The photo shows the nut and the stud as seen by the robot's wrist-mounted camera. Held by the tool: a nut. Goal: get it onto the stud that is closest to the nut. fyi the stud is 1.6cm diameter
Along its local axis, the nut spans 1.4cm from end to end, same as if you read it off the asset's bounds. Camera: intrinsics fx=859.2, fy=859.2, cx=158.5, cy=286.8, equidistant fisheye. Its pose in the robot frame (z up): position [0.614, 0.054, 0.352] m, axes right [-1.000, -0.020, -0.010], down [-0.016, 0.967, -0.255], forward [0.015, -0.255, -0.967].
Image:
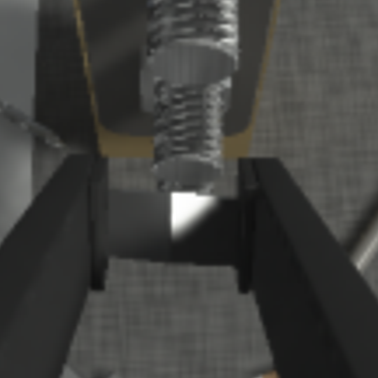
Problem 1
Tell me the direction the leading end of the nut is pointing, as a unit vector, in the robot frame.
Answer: [-0.06, -0.94, 0.33]
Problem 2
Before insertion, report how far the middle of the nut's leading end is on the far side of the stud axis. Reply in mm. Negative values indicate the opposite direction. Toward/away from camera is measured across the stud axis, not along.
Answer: -11
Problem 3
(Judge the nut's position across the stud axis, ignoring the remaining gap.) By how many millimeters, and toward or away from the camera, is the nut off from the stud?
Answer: 11 mm toward the camera.
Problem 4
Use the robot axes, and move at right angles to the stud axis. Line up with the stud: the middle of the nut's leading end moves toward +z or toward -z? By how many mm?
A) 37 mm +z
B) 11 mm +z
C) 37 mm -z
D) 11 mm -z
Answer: D
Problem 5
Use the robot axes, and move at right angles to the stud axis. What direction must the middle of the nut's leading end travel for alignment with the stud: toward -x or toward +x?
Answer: -x
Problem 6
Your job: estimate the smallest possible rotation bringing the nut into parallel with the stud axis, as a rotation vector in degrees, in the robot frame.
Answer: [20, 0, 4]
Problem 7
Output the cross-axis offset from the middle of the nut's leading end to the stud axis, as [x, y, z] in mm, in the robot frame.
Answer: [-2.8, 0.0, -11.1]
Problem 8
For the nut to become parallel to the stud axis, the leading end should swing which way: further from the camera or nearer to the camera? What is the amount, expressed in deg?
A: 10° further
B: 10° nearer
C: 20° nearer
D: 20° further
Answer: D
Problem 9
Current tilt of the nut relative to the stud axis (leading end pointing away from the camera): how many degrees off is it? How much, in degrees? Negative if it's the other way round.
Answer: -20
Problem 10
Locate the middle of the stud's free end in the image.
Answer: (187, 173)
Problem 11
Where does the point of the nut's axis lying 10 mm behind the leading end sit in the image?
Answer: (171, 242)
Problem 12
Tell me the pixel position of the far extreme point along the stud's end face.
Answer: (187, 185)
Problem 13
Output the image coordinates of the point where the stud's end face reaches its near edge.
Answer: (188, 160)
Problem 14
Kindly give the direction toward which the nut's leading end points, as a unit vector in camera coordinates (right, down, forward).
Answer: [0.08, -0.99, -0.08]
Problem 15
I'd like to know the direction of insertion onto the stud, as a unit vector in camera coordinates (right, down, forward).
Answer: [0.02, -0.97, 0.26]
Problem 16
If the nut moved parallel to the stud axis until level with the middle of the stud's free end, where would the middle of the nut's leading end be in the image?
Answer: (175, 152)
